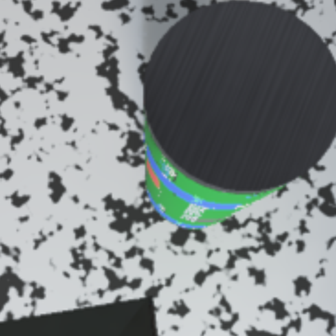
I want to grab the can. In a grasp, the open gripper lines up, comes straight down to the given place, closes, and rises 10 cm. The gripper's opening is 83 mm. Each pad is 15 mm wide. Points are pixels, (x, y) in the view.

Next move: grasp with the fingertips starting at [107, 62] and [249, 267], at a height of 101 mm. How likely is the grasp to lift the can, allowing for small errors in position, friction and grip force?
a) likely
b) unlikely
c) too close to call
c
